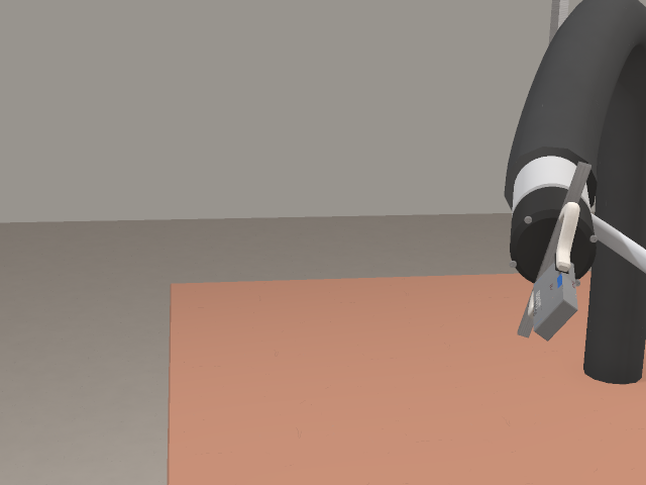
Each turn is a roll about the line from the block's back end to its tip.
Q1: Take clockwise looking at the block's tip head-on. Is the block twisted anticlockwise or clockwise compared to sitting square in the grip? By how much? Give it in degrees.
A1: clockwise, 21 degrees
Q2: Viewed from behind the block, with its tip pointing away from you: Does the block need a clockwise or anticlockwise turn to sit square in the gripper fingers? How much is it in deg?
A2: clockwise, 21 degrees
